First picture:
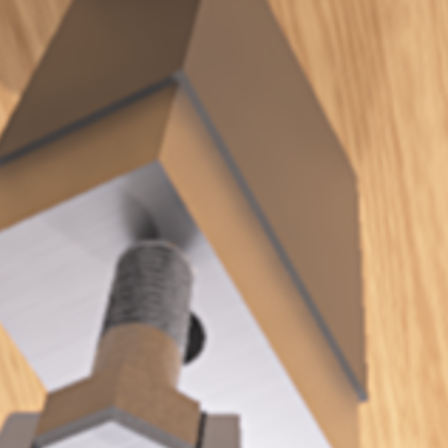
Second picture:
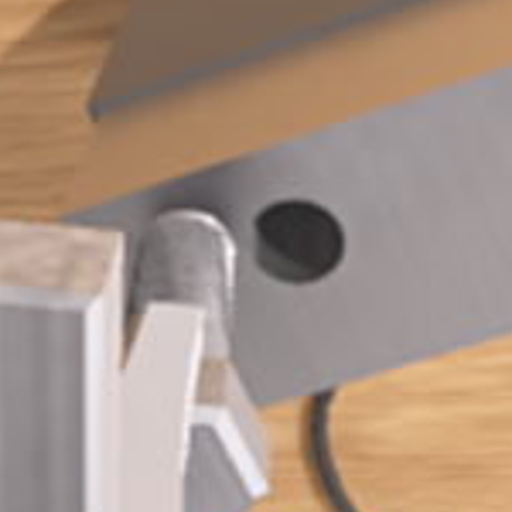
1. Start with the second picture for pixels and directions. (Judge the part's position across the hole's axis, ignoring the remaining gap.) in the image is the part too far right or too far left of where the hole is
too far left

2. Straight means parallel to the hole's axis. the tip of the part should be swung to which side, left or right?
right

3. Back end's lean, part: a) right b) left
a

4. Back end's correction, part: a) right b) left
b
